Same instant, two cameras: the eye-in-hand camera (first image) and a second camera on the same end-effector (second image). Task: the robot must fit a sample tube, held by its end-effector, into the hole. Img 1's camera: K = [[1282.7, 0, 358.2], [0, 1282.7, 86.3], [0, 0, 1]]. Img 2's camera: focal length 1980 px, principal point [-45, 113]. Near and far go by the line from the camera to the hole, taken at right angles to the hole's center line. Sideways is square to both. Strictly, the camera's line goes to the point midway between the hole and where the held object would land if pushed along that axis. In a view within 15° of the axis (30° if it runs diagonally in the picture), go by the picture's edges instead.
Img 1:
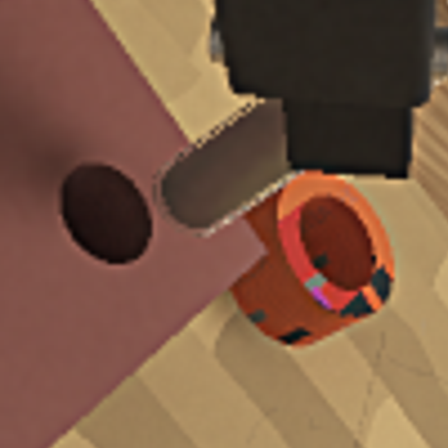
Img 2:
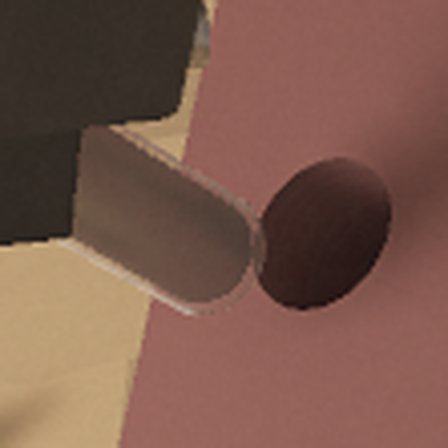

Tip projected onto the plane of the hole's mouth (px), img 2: [268, 291]
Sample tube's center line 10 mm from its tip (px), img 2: [147, 217]
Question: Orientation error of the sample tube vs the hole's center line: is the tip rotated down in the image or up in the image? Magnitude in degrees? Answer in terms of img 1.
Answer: 1° down
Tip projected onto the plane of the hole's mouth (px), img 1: [150, 223]
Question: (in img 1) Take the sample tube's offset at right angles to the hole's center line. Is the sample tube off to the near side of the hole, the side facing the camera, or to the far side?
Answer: far
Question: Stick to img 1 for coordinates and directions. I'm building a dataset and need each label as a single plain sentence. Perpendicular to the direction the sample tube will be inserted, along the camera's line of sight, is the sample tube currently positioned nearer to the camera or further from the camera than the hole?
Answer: It is positioned further from the camera.
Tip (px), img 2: [218, 260]
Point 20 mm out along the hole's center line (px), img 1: [200, 149]
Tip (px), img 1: [183, 201]
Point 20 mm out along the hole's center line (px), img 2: [181, 139]
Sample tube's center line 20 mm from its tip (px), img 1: [281, 133]
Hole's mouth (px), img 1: [106, 213]
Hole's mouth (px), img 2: [320, 233]
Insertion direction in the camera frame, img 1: [-0.69, 0.45, 0.57]
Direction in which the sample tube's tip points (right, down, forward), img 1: [-0.69, 0.47, 0.55]
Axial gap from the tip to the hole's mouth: 7 mm
